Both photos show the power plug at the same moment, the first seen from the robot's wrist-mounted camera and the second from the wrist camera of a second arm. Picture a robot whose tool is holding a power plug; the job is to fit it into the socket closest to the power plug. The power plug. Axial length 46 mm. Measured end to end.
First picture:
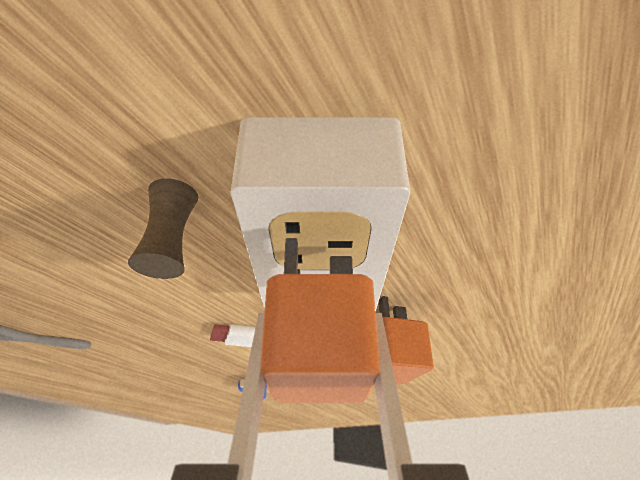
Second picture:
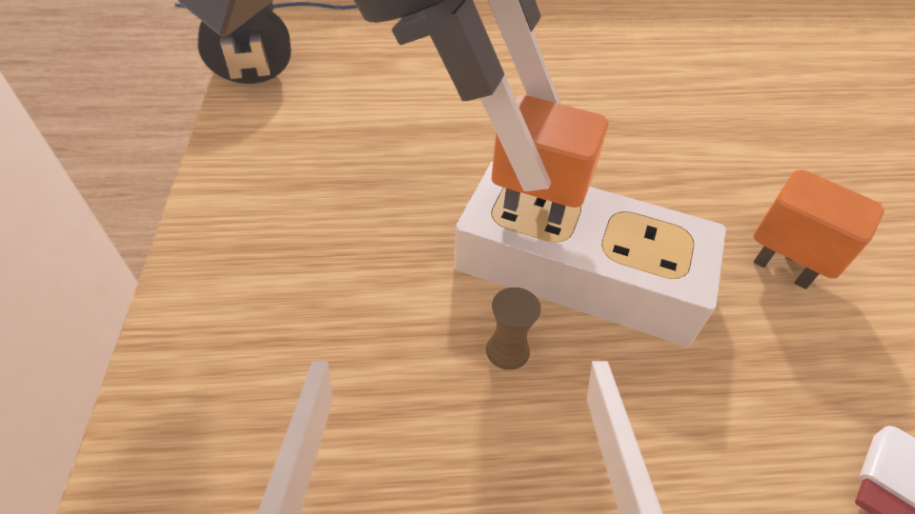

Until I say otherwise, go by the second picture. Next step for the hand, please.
It's lined up and straight, so push it straight in.
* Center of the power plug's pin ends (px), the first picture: [319, 258]
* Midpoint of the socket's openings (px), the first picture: [319, 244]
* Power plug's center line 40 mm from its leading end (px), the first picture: [319, 370]
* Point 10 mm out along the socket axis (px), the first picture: [319, 268]
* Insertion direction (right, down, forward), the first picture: [0.00, -0.85, 0.53]
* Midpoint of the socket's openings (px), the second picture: [536, 210]
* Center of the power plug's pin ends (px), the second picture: [538, 201]
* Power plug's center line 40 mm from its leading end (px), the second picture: [551, 135]
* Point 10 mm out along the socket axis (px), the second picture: [539, 195]
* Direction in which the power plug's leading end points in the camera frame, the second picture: [-0.04, 0.64, 0.77]
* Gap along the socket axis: 5.9 mm
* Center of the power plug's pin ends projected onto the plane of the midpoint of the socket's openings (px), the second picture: [536, 210]
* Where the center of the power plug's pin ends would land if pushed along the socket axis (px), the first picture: [319, 244]
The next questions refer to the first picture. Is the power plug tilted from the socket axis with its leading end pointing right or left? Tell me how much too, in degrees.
0°
